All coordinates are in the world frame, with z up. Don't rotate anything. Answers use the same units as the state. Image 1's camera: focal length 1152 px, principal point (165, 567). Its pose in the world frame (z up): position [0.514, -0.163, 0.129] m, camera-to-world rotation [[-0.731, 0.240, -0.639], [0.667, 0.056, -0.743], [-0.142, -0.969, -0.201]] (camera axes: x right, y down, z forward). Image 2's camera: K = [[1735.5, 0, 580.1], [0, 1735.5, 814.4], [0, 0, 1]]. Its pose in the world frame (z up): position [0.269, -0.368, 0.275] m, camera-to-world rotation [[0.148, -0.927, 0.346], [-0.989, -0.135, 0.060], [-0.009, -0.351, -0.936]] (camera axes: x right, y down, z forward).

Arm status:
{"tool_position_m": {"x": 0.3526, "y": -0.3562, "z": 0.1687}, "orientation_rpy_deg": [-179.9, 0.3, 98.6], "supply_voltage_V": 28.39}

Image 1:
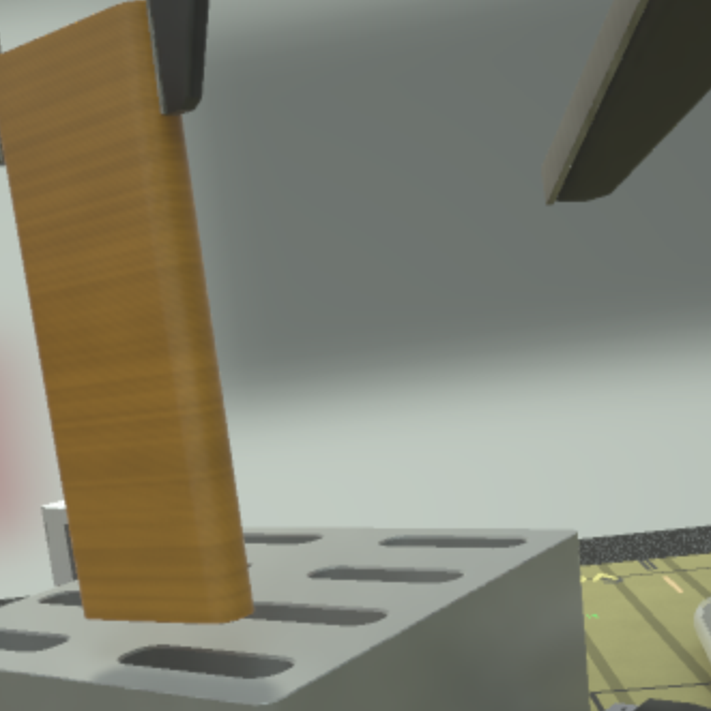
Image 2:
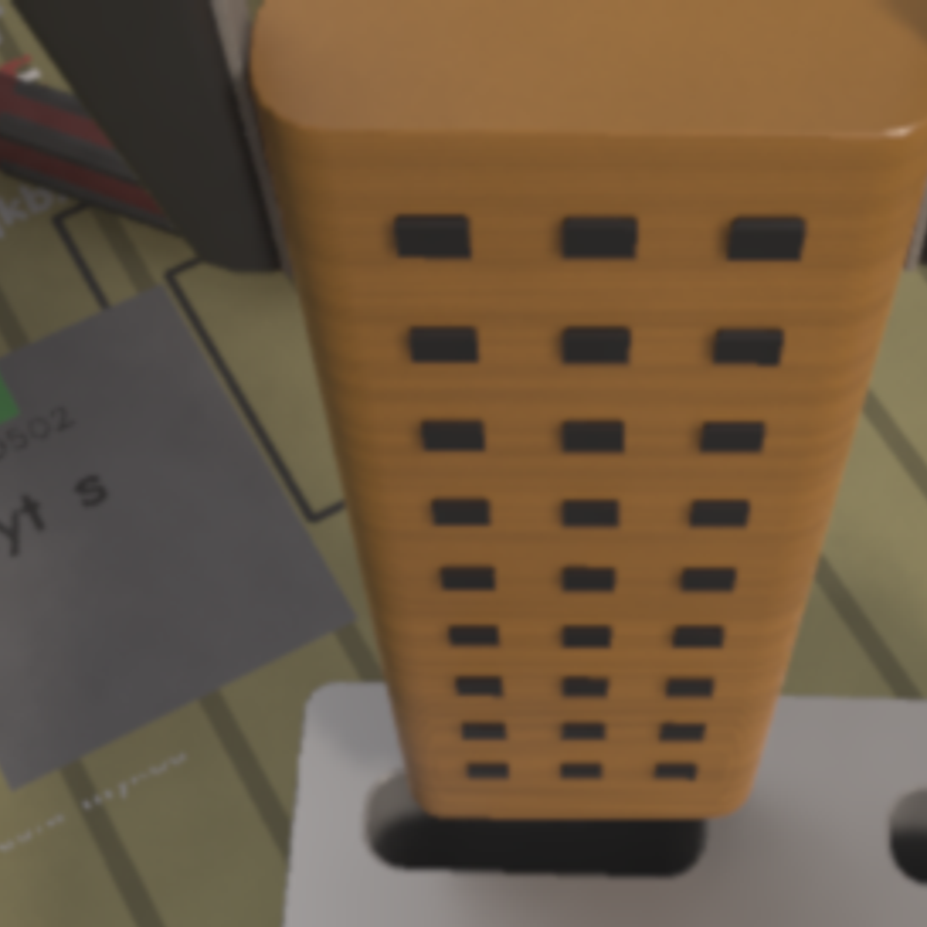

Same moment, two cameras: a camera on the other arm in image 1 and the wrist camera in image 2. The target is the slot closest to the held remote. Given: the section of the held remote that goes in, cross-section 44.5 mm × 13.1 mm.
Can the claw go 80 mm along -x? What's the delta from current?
{"x": -0.0800, "y": 0.0000, "z": 0.0000}
